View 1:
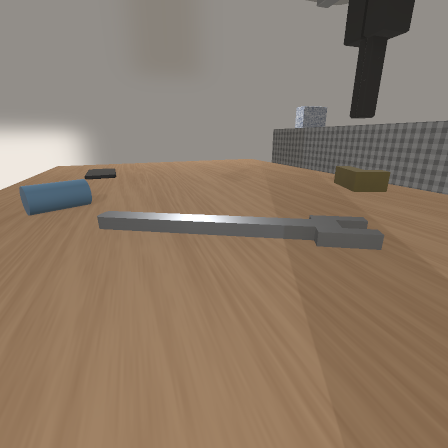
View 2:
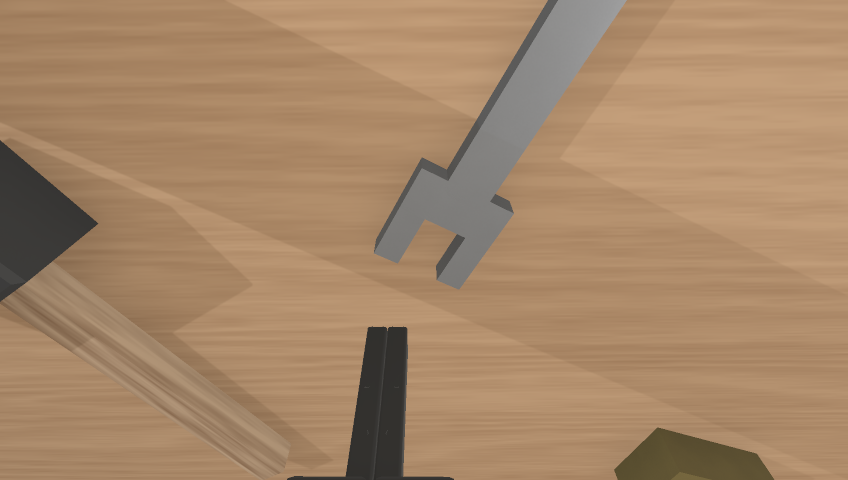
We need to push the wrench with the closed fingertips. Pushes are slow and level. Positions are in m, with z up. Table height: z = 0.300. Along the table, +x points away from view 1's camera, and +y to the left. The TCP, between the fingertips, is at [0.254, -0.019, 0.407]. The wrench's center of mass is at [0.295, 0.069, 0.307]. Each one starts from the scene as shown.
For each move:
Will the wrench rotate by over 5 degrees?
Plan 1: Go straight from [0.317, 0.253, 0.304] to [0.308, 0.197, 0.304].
No
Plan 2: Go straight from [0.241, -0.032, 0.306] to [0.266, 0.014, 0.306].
No
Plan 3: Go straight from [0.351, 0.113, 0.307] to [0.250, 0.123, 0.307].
Yes
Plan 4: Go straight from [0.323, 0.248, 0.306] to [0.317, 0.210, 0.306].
No
